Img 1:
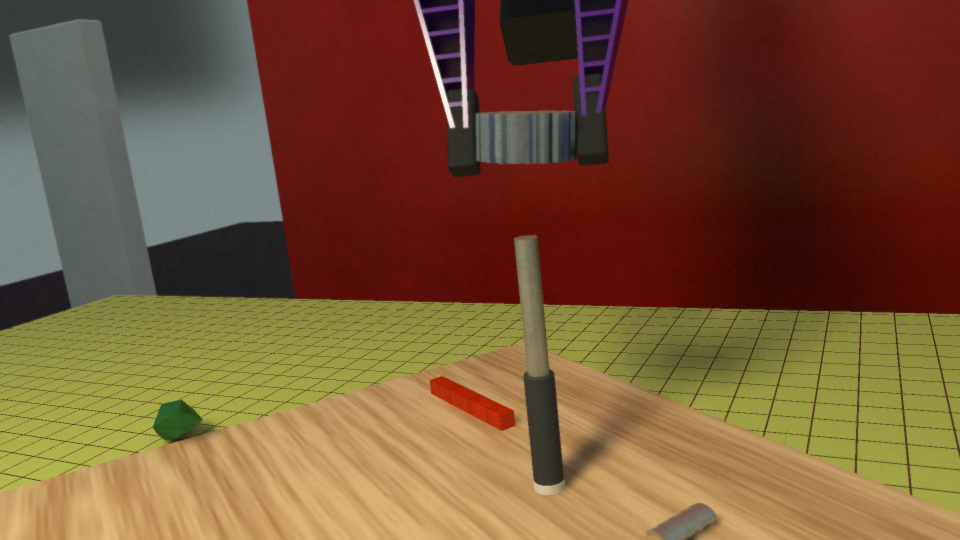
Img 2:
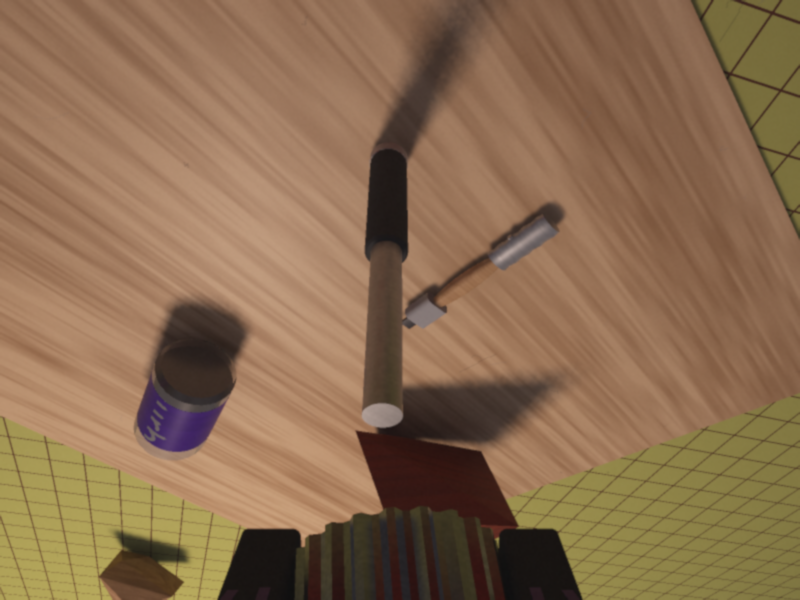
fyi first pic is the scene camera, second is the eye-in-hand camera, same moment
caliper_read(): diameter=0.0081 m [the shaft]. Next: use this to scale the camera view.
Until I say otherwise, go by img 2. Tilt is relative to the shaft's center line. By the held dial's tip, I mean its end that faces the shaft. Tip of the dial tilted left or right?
Left
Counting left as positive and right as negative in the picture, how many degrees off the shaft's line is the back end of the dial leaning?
-5°
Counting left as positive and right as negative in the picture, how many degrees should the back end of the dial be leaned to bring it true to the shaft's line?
5°
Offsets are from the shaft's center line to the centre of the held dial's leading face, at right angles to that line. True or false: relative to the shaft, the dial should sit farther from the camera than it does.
False
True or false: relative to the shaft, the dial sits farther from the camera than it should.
True
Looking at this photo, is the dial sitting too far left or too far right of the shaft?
It's sitting too far right.
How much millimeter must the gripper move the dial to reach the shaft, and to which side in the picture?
2.9 mm to the left
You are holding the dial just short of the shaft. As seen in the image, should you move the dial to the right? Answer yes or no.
No
